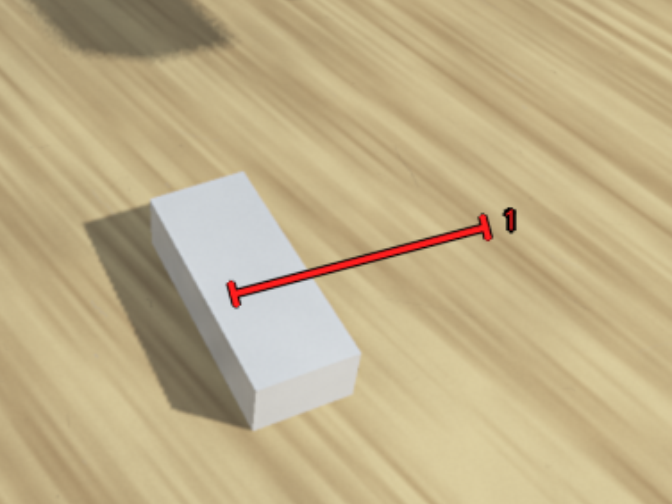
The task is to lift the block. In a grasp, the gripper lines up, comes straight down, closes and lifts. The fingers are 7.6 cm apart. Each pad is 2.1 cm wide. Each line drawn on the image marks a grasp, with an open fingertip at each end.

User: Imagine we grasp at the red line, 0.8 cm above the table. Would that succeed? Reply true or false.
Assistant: false
